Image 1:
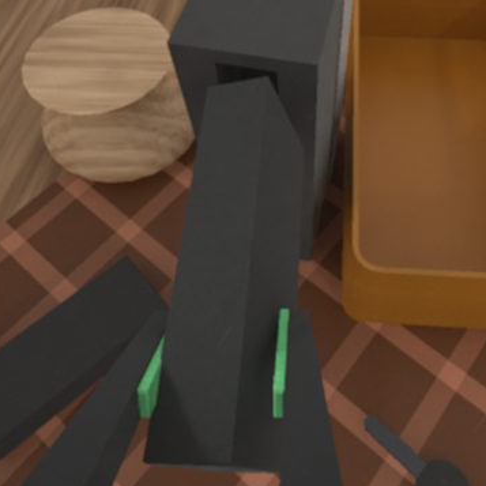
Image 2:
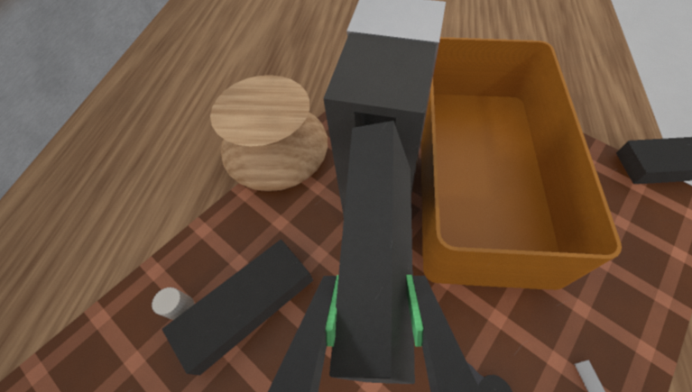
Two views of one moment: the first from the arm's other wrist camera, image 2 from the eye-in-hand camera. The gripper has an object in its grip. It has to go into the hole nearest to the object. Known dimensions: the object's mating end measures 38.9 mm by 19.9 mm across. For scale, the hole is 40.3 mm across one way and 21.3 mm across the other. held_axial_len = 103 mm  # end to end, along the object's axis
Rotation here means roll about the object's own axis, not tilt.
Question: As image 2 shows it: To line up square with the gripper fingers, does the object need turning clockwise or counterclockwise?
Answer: clockwise
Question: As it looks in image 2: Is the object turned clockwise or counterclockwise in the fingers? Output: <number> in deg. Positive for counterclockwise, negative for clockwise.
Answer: 16
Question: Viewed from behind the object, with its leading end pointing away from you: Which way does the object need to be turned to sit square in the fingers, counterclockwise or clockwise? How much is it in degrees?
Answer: clockwise, 16°
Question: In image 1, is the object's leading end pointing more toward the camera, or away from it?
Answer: away
